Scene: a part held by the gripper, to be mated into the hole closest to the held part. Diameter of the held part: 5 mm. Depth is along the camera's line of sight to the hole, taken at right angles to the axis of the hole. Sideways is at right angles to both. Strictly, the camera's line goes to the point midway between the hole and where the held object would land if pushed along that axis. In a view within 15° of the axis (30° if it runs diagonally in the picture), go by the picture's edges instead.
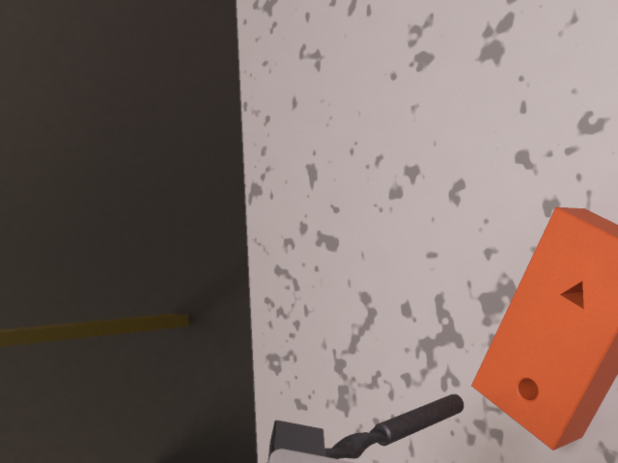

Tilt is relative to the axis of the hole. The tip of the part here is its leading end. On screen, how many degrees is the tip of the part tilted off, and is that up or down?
4°, up
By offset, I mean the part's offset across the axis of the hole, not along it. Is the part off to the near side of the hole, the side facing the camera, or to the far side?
near
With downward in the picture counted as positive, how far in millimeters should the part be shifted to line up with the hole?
+2 mm
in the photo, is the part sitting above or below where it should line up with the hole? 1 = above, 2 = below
1
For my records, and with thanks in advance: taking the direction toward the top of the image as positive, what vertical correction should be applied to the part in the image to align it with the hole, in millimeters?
-2 mm
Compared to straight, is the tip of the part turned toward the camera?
No
